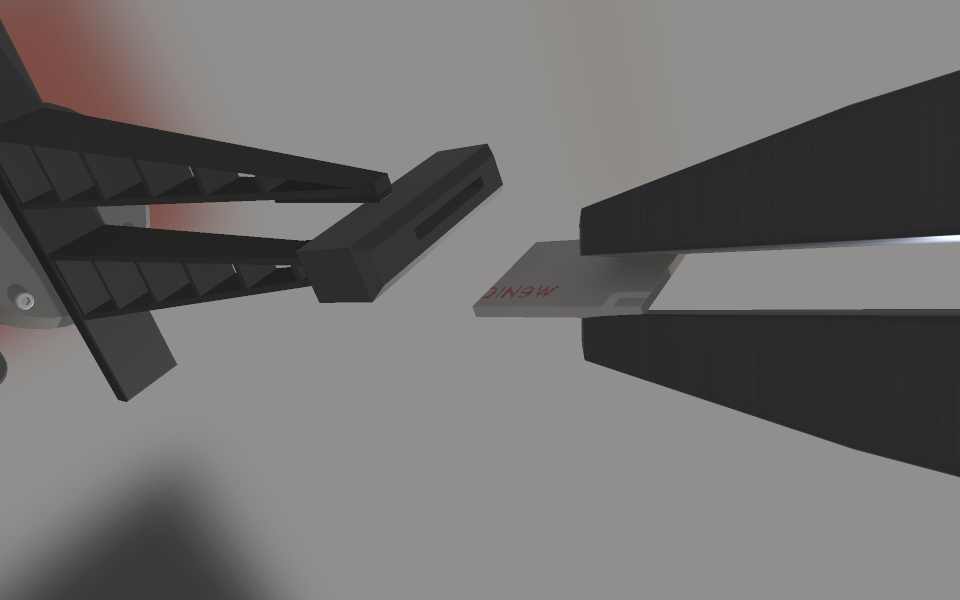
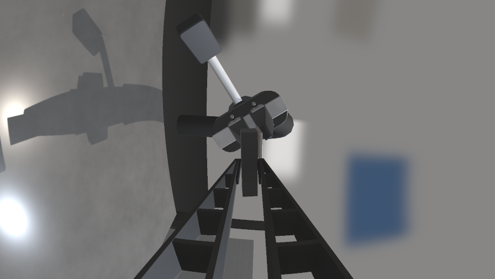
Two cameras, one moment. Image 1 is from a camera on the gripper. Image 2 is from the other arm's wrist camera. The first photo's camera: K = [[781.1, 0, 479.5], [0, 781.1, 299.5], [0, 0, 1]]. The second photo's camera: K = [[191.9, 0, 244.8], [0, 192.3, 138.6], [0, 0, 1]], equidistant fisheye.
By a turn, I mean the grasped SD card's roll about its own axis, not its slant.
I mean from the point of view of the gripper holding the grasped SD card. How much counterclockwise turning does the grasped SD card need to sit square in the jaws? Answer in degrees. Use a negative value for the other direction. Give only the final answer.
-30
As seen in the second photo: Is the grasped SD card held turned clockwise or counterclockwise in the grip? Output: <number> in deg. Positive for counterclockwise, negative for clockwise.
-30
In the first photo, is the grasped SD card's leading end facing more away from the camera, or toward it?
away
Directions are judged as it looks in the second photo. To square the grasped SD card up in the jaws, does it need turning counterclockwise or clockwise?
counterclockwise
